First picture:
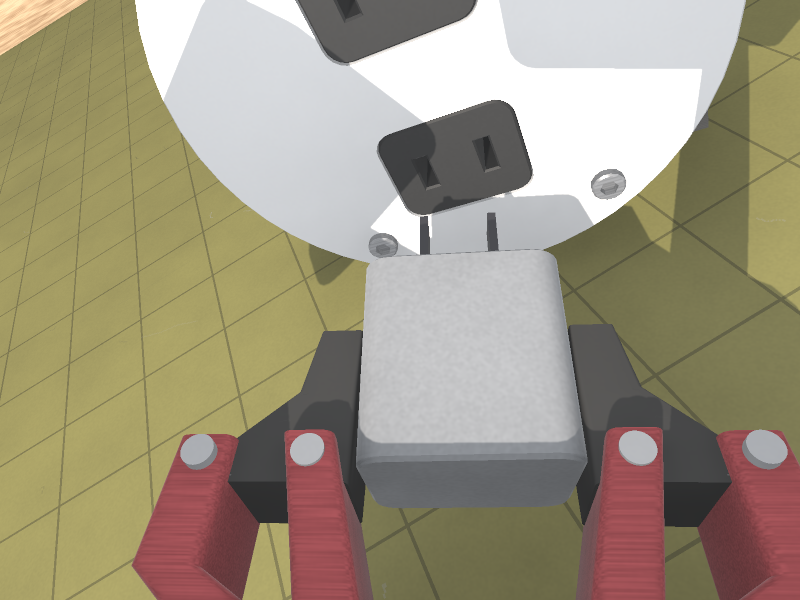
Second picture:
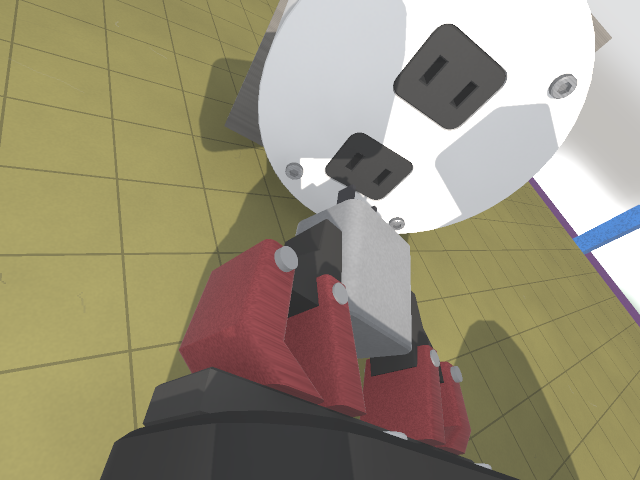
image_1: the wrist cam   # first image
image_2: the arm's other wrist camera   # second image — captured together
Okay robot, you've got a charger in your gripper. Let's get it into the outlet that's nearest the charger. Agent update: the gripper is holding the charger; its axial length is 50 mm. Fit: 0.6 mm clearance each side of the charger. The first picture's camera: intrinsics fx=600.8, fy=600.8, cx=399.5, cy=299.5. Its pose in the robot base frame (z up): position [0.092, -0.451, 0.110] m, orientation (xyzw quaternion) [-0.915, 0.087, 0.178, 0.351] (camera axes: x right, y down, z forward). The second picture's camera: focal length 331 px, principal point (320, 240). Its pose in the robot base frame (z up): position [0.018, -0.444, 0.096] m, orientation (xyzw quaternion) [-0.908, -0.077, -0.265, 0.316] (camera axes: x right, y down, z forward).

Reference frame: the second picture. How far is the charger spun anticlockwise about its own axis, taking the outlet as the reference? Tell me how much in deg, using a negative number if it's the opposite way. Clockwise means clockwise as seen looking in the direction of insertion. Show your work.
Across its tip, its midline runs from (351, 201) to (365, 195)
Matched to the outlet, that would run from (352, 203) to (363, 194)
So it's rolled about 17° clockwise
Answer: -17
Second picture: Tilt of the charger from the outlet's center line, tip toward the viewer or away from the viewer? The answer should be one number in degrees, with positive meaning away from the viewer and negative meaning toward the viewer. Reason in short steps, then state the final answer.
If it were straight, the charger would be seen about 42° from end-on
It's seen about 48° from end-on
Its tail end leans 48 - 42 = 6° away from the viewer, so its tip points toward the viewer
Answer: -6
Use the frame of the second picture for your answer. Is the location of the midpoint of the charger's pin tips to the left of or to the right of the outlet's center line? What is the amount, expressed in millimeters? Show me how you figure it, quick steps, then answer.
Tip at (358, 198), outlet at (368, 170)
Gap along the axis ≈ 12.1 mm
Pushed straight in, it lands at (357, 176)
Its miss has a component of 11.6 px to the left
Scale that way ≈ 2.72 px/mm
Offset = 11.6 / 2.72 = 4.3 mm
Answer: Left, 4.3 mm
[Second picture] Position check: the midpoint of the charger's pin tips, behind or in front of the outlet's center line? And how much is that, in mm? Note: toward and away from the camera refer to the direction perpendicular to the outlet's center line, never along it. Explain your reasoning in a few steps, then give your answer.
The second picture: tip at (358, 198), outlet at (368, 170)
The first picture: tip at (457, 223), outlet at (456, 163)
Let g be the gap along the axis, d the offset away from the second picture's camera, and s the offset to the right in the second picture
s ≈ -4.3 mm
In the second picture it looks 9.5 mm out along the axis: 0.61 g + 0.79 d + 0.02 s = 9.5
In the first picture it looks 0.0 mm across the axis (right is positive): 0.85 d + 0.53 s = 0.0
Solving: g = 12.2 mm, d = 2.7 mm
Answer: Behind, 2.7 mm
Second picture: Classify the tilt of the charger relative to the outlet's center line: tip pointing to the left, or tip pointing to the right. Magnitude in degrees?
Right, 6°
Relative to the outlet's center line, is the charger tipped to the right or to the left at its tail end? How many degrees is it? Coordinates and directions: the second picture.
Left, 6°
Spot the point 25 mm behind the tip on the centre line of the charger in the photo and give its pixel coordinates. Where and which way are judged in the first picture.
(463, 336)
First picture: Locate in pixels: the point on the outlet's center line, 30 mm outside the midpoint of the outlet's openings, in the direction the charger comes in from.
(458, 273)
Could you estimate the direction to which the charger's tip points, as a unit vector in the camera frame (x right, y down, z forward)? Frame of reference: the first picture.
[0.01, -0.84, 0.54]
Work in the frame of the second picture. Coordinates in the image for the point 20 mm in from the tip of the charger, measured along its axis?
(353, 245)
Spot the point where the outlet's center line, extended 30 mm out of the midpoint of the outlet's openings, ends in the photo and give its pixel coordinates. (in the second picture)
(373, 230)
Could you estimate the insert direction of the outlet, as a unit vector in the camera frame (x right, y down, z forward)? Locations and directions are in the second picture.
[0.05, -0.76, 0.65]
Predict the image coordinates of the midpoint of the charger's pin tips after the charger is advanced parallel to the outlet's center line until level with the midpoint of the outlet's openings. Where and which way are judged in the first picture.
(456, 183)
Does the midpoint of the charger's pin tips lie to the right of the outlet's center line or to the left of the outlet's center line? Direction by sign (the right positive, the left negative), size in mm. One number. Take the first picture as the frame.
0.0
